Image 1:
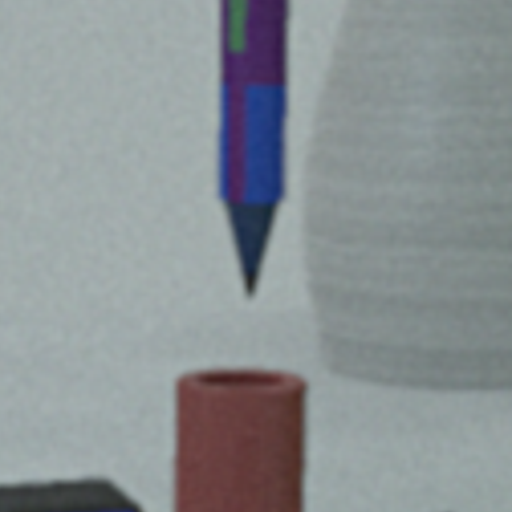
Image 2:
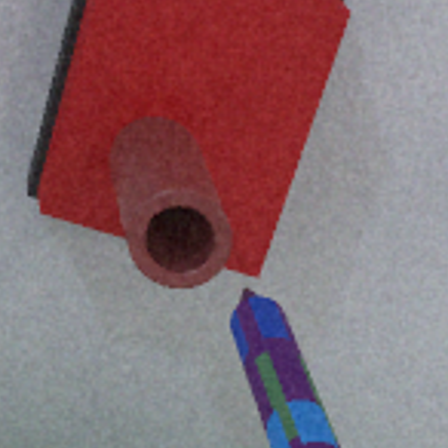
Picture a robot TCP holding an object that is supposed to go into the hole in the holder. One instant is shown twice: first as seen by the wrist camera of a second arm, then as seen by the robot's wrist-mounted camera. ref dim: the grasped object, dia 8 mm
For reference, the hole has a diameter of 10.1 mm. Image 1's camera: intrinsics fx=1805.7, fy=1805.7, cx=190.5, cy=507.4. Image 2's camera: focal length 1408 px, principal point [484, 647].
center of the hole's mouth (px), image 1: [241, 378]
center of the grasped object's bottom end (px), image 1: [250, 298]
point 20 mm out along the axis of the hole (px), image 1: [243, 201]
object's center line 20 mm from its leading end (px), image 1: [252, 125]
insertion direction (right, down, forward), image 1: [-0.01, 0.97, 0.25]
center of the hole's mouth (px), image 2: [180, 240]
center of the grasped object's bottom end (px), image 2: [245, 290]
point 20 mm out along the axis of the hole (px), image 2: [197, 295]
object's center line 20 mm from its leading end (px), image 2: [268, 349]
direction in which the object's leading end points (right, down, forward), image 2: [-0.28, -0.59, 0.75]
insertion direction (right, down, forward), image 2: [-0.28, -0.59, 0.75]
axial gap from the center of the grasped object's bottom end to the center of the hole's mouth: 7.9 mm
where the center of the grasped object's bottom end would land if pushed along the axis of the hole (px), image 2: [238, 269]
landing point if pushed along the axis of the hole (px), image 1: [249, 364]
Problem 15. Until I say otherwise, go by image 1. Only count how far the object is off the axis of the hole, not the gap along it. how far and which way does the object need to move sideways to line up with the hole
0.9 mm left
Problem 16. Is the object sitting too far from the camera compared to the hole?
Yes
